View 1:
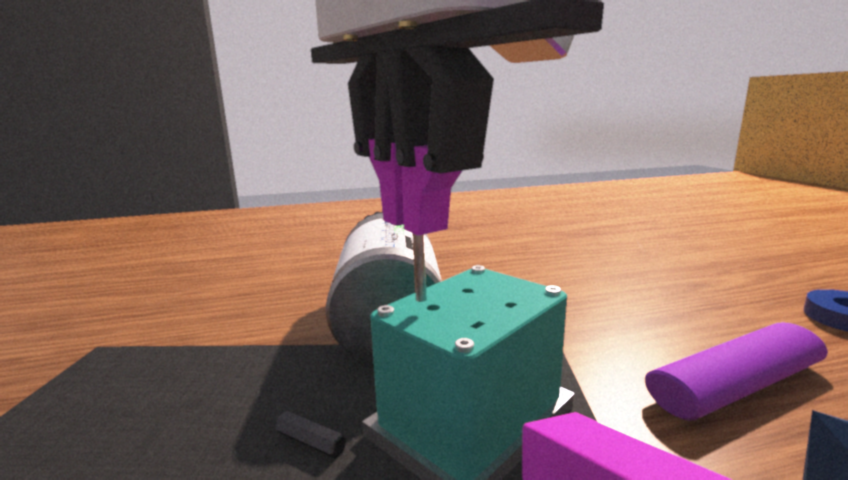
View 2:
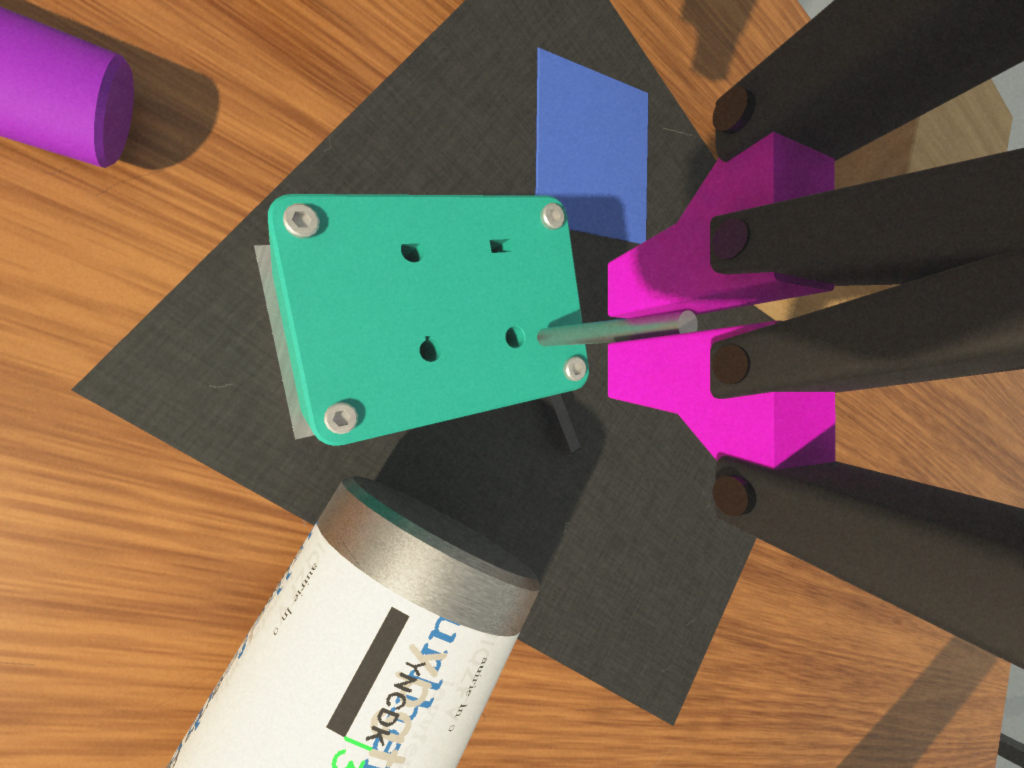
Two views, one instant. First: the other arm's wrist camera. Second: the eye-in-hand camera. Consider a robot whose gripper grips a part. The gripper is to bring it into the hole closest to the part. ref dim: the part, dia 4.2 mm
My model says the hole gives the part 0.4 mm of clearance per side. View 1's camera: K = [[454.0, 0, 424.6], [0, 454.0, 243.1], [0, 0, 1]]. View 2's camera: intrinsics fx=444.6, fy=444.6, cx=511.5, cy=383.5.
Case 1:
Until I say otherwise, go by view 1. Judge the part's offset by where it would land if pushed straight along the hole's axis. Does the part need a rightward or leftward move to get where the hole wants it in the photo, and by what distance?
Rightward, 4.3 mm
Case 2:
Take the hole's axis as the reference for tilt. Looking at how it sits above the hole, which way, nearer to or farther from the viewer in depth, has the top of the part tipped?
Away from the viewer
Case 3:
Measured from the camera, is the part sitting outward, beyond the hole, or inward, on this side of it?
Inward
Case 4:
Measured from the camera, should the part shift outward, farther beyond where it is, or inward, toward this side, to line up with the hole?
Outward
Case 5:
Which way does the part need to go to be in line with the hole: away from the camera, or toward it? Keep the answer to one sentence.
It needs to go away from the camera.
